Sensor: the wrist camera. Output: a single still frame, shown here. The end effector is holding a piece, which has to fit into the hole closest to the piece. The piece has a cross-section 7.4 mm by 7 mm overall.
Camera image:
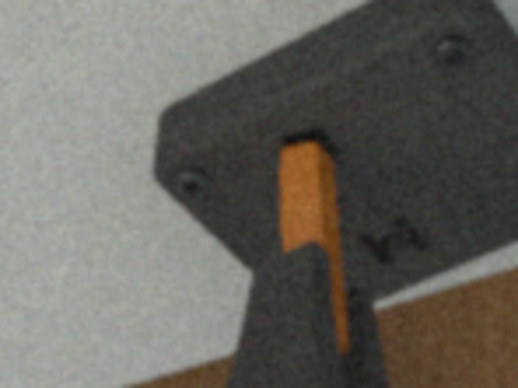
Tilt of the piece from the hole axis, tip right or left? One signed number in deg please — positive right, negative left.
-1

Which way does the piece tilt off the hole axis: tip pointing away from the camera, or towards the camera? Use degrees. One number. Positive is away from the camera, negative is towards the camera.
-2

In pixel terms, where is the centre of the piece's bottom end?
[304, 161]

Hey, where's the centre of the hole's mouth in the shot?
[309, 150]

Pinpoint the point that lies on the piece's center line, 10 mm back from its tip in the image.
[307, 218]

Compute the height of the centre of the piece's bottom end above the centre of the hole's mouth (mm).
1.2 mm

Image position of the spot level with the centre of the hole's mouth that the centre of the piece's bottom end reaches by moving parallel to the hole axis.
[304, 154]
